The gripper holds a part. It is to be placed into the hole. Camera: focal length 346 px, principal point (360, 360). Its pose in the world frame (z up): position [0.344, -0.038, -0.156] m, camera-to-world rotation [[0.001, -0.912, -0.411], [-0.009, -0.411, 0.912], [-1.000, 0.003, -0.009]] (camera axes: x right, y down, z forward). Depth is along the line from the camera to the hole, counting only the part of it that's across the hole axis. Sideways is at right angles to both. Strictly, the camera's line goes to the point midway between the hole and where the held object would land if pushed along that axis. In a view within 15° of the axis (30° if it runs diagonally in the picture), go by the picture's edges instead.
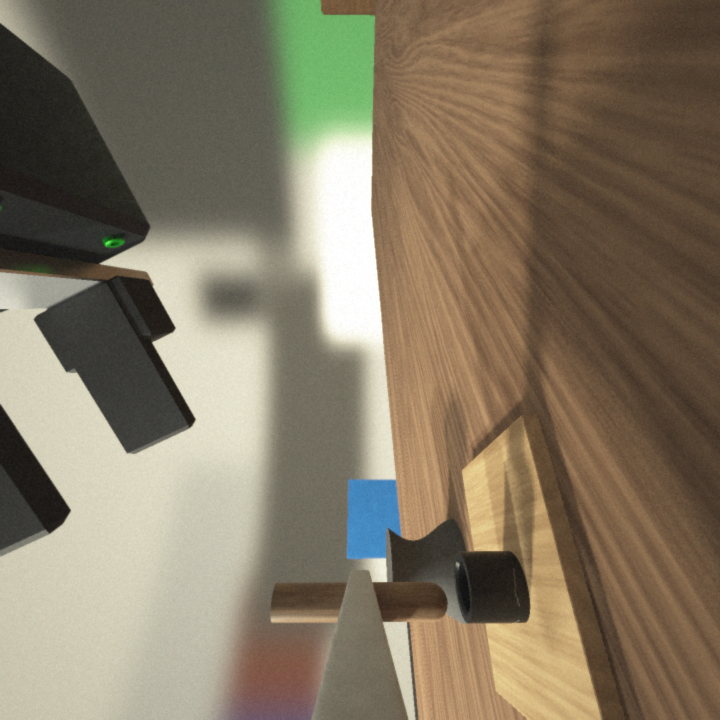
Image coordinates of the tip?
(446, 601)

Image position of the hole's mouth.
(462, 585)

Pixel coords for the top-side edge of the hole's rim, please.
(458, 561)

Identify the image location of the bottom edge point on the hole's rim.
(465, 611)

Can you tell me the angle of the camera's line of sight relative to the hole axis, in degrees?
76

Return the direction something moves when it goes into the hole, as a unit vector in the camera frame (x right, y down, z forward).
[1.00, 0.00, 0.01]

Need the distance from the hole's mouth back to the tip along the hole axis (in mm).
3.5

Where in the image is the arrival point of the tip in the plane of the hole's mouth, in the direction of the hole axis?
(459, 601)

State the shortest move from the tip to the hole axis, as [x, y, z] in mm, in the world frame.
[6.7, 0.0, 0.0]

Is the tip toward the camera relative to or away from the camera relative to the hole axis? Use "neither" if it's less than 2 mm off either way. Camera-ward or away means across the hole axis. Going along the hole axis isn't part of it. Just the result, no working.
Away

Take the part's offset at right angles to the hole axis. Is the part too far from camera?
Yes

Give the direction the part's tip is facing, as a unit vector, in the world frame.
[0.01, -0.01, -1.00]

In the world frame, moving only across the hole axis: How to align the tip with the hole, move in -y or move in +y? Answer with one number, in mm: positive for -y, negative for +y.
0.0

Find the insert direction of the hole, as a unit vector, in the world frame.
[0.00, 0.00, -1.00]

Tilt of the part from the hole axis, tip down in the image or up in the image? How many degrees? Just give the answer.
0 deg
